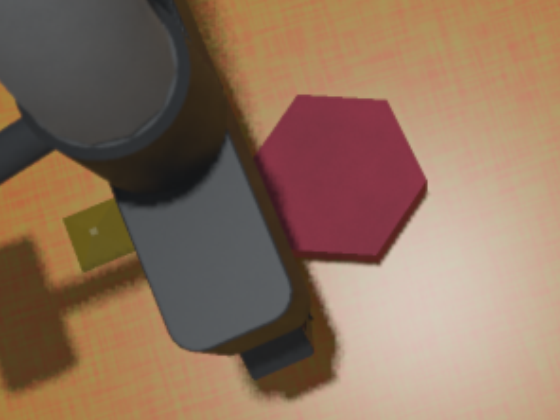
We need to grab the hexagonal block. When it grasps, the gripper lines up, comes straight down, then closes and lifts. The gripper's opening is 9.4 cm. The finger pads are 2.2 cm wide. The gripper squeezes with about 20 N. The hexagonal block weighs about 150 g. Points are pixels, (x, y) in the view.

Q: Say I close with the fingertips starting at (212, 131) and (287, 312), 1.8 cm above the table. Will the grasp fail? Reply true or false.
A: true
